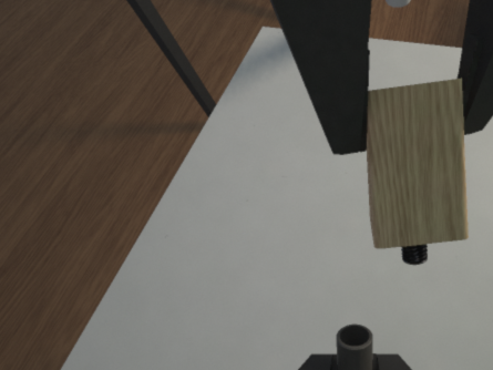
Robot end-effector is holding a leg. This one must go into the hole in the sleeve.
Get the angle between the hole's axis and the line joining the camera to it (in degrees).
49
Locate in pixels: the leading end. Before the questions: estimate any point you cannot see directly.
(414, 259)
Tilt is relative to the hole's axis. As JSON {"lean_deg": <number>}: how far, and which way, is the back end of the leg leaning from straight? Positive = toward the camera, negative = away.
{"lean_deg": 2}
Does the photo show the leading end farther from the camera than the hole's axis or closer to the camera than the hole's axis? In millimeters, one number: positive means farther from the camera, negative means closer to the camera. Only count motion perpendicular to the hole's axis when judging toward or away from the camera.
20.7
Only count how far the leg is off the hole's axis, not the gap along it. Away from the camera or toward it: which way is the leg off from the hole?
away
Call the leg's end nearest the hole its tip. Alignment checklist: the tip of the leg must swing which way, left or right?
left
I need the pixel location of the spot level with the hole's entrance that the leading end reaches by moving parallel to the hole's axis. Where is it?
(411, 305)
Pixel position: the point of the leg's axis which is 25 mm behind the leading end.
(411, 197)
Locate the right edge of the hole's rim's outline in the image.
(369, 336)
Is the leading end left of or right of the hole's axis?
Right
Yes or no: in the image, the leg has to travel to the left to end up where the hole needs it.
Yes
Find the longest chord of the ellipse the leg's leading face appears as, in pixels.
25
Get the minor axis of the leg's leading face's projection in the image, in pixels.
12
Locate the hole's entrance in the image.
(354, 335)
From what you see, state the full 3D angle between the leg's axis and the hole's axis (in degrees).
7
